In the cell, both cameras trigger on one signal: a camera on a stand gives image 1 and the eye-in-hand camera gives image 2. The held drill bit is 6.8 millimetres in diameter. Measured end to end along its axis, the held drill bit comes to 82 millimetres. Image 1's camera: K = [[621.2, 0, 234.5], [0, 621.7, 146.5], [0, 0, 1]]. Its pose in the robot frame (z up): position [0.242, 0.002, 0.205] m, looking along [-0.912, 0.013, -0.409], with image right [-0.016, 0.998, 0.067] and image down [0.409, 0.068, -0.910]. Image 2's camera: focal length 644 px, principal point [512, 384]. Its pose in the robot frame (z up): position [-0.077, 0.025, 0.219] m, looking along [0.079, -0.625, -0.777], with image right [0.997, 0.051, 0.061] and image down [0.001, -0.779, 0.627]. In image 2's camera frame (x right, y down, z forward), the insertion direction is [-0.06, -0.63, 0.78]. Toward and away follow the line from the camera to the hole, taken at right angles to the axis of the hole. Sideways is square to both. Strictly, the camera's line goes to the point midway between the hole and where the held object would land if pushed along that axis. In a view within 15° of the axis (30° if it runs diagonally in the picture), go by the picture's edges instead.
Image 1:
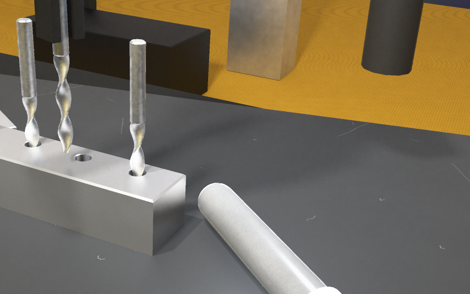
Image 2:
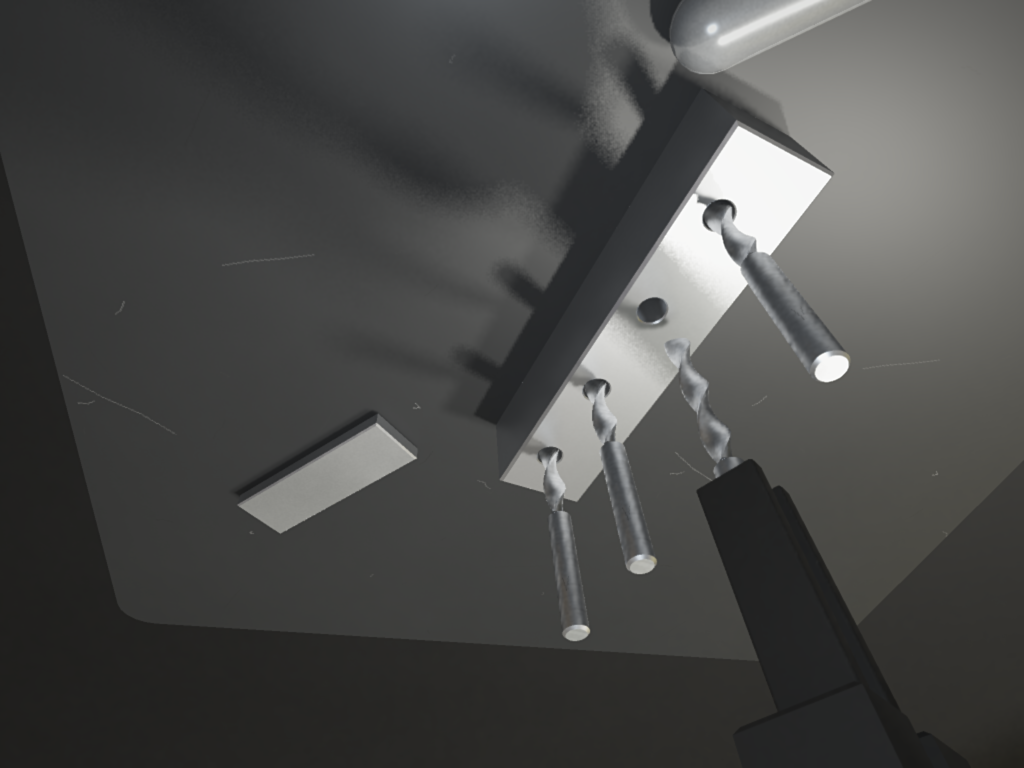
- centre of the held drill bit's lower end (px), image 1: [66, 150]
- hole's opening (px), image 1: [83, 157]
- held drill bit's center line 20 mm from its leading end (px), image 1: [64, 109]
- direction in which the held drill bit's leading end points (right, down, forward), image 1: [-0.06, 0.91, 0.40]
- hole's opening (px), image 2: [652, 311]
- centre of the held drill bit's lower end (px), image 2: [676, 342]
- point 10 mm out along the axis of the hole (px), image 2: [661, 331]
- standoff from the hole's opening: 6.3 mm
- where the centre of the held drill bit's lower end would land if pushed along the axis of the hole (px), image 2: [670, 329]
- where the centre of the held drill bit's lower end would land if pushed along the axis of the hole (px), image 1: [67, 162]
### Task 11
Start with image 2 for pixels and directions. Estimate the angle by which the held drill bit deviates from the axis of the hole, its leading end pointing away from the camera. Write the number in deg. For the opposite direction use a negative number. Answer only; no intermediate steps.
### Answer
-0.3
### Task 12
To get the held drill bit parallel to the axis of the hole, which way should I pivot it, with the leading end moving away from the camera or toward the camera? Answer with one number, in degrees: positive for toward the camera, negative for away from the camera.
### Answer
-0.3
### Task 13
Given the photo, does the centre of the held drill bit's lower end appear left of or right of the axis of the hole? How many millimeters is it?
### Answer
2.4 mm right
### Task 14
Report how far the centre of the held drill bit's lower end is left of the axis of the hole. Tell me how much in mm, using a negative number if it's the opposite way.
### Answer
-2.4
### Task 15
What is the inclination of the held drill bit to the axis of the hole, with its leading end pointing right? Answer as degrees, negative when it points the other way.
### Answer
0.8
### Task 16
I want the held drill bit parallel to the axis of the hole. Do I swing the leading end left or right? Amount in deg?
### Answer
0.8° left
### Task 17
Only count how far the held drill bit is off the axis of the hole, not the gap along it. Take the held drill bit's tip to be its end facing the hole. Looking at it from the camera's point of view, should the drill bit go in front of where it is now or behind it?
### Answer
front
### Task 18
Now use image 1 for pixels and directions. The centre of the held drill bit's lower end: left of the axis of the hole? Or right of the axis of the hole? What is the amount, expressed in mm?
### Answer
7.5 mm left
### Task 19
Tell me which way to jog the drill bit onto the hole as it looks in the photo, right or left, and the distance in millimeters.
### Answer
Right, 7.5 millimeters
